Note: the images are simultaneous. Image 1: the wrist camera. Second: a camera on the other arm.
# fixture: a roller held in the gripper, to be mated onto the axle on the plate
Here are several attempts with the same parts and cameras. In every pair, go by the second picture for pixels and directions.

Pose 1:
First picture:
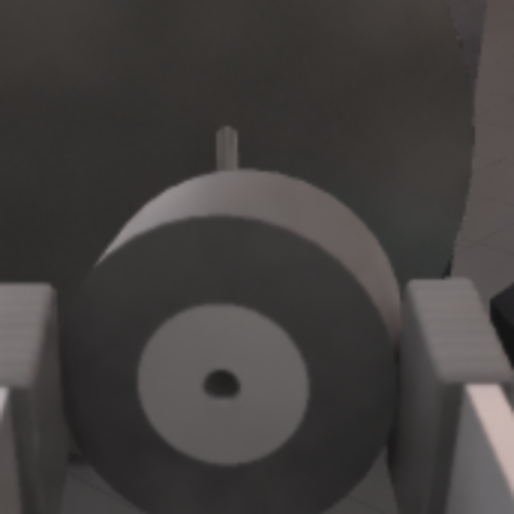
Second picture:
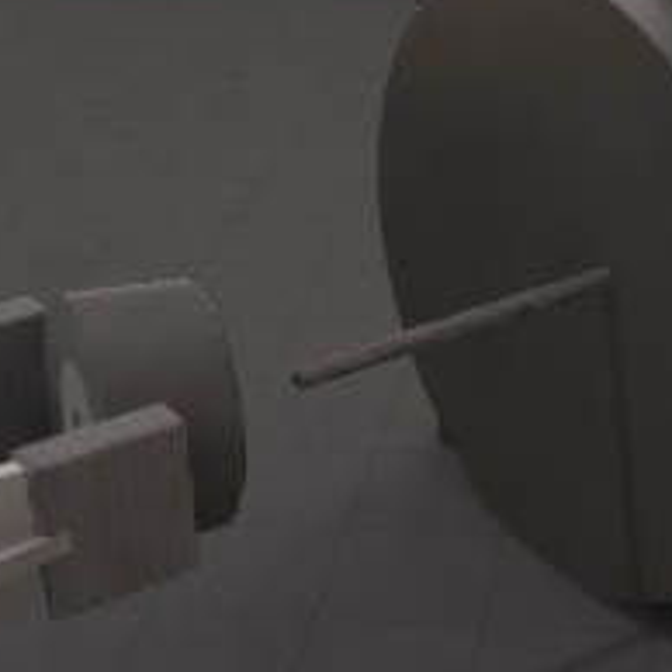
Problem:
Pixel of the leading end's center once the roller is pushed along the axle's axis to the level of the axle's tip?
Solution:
(296, 374)

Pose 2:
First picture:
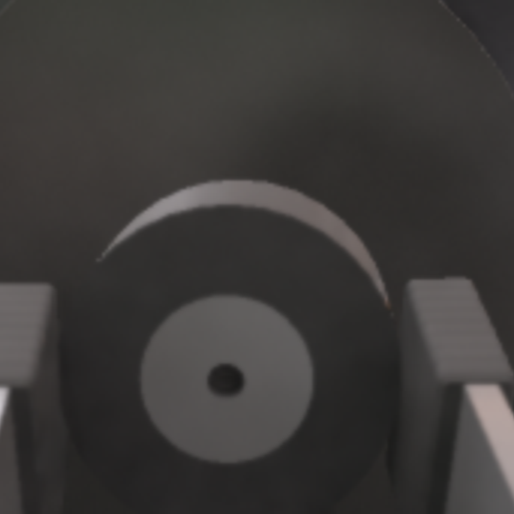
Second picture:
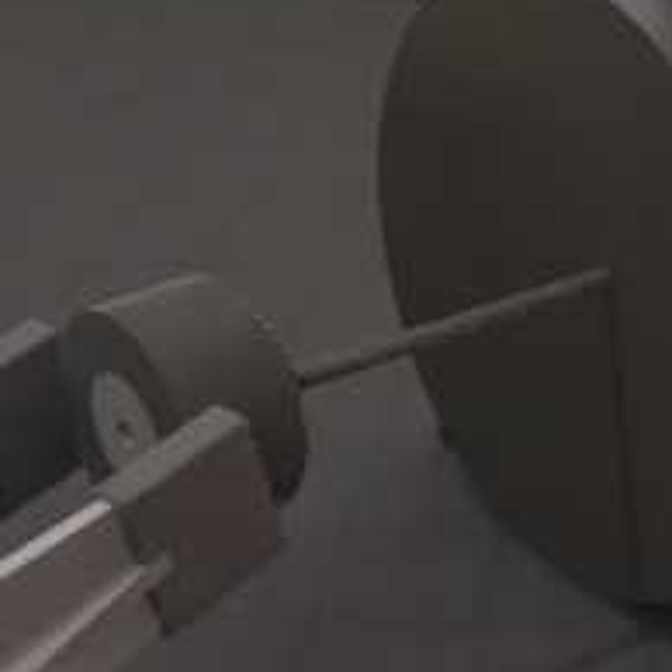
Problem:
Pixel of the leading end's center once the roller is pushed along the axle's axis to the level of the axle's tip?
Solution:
(293, 373)

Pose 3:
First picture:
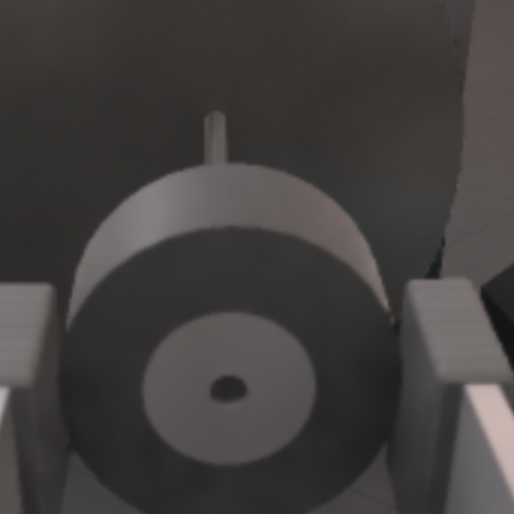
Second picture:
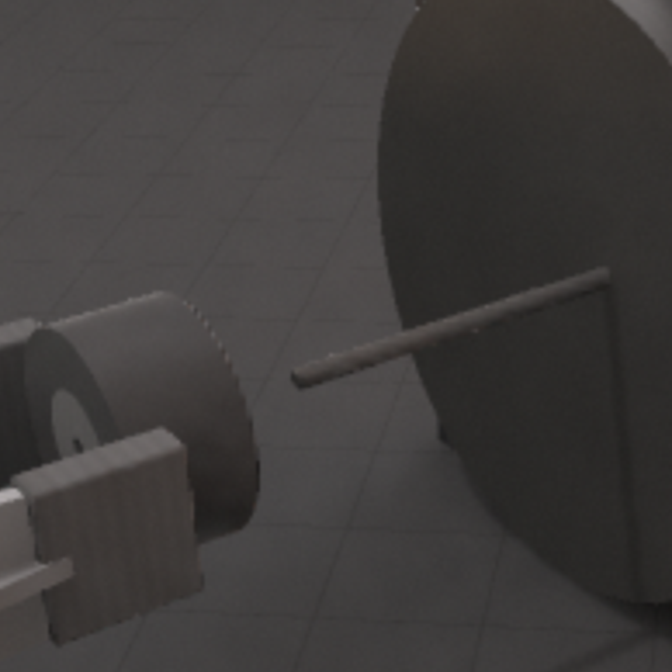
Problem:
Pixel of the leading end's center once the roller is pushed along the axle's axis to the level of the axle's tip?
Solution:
(295, 380)

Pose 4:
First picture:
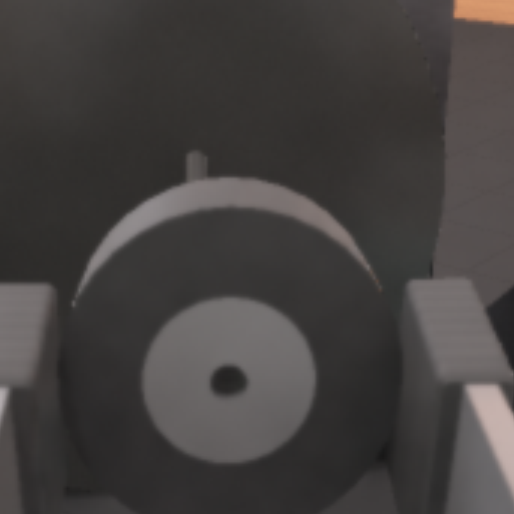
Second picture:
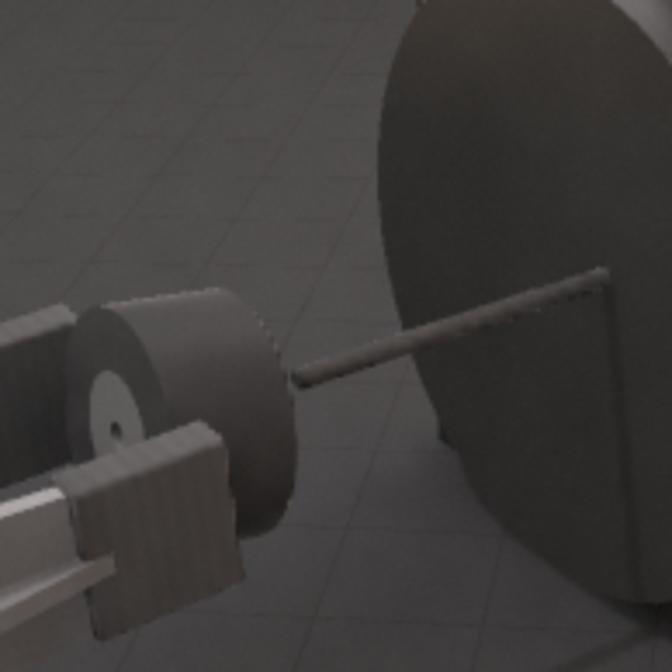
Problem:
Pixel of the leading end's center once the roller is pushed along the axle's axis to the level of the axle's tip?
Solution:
(307, 389)

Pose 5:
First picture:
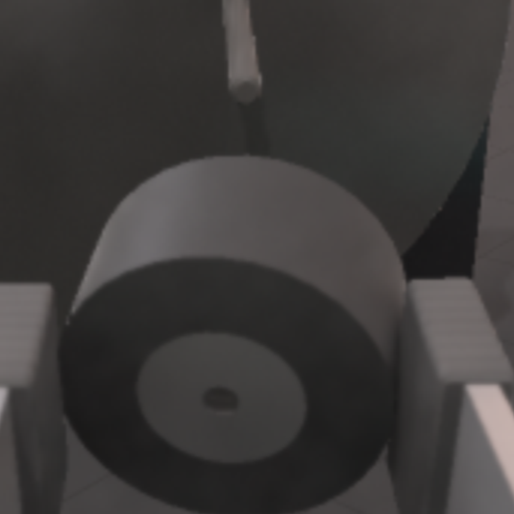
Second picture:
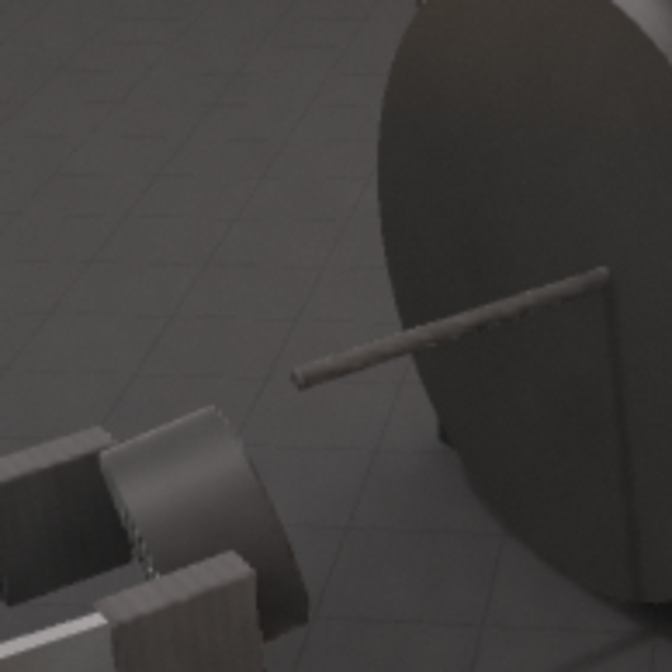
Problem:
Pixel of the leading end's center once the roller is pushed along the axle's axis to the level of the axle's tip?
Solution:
(304, 497)
